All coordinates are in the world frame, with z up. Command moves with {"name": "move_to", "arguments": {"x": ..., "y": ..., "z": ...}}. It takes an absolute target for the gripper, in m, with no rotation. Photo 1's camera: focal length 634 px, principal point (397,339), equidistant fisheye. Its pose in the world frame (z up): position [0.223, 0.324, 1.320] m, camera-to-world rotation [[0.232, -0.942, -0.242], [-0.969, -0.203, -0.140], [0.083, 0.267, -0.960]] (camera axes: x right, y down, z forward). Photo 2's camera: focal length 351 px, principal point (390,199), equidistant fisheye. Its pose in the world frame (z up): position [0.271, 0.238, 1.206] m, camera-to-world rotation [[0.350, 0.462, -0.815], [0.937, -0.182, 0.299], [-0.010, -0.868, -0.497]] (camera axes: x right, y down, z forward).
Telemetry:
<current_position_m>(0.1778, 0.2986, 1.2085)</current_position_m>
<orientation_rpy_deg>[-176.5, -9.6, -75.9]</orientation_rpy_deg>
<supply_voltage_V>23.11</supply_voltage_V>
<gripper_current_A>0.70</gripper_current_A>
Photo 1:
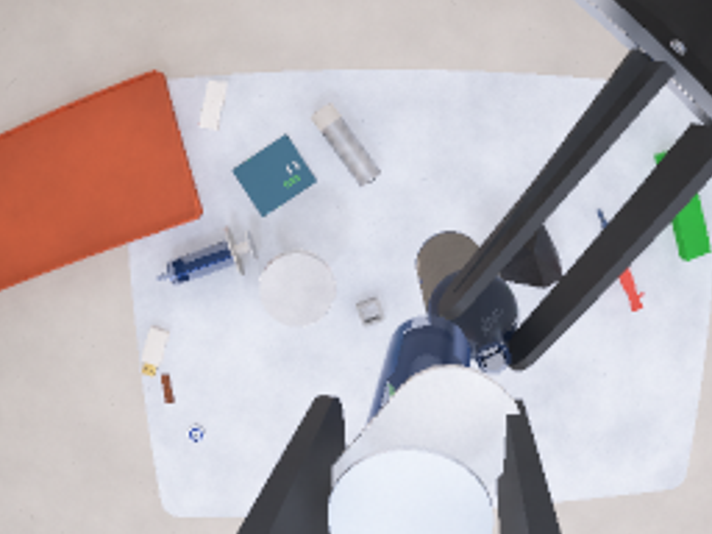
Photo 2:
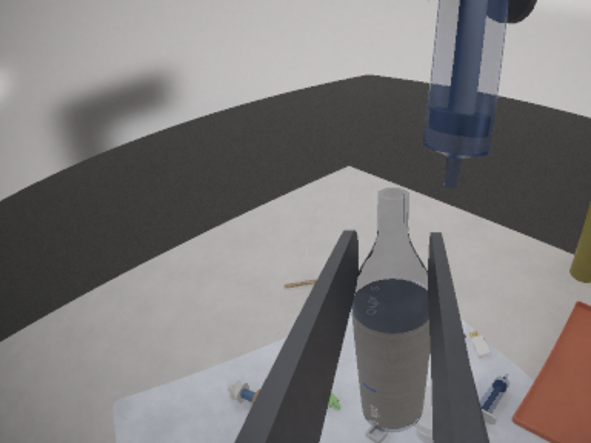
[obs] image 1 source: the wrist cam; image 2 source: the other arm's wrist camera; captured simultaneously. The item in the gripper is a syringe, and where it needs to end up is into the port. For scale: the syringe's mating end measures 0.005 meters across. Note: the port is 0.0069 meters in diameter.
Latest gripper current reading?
0.70 A
